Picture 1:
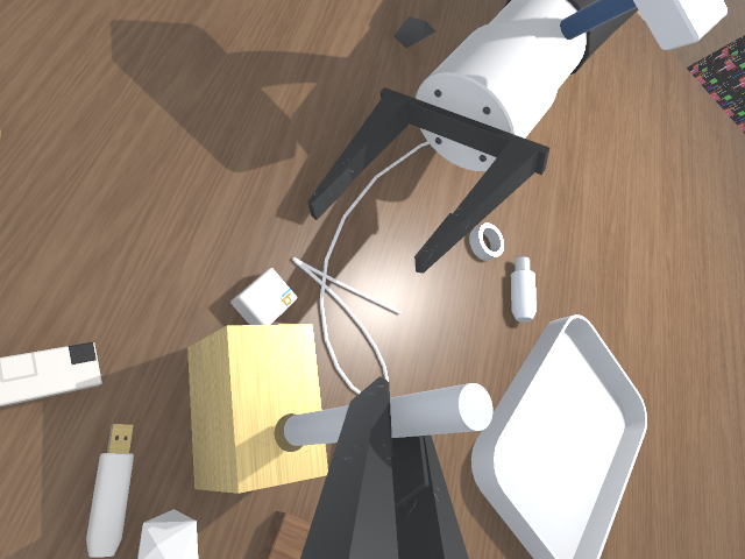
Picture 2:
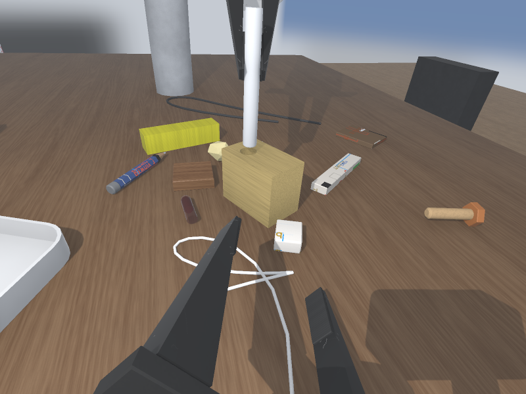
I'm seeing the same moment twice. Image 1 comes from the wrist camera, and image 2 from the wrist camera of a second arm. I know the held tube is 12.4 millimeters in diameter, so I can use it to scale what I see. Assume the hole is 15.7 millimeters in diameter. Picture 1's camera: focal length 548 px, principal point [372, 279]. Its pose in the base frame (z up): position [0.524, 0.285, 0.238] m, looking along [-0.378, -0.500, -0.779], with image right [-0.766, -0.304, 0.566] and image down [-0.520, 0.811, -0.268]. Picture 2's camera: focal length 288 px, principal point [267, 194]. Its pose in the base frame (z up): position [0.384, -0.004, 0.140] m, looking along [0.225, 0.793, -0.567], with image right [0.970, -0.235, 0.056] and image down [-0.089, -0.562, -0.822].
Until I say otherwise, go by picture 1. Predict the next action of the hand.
It's lined up and straight, so slide it straight in.
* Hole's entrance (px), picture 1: [291, 432]
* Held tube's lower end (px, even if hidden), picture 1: [296, 430]
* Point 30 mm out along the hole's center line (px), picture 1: [327, 428]
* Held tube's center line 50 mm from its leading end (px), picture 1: [362, 421]
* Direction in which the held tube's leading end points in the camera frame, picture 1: [-0.56, 0.27, 0.78]
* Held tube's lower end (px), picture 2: [249, 144]
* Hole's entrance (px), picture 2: [248, 151]
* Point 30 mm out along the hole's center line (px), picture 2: [249, 119]
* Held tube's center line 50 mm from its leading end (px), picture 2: [251, 88]
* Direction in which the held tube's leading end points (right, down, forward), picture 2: [-0.07, 0.82, 0.57]
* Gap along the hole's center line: 6 mm
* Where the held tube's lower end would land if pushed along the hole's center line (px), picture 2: [249, 151]
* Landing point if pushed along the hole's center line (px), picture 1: [289, 431]
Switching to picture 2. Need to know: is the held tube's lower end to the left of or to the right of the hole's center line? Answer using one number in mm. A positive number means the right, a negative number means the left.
1
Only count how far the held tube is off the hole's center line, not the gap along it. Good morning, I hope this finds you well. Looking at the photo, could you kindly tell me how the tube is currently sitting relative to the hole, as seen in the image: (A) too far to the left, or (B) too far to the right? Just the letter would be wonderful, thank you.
B
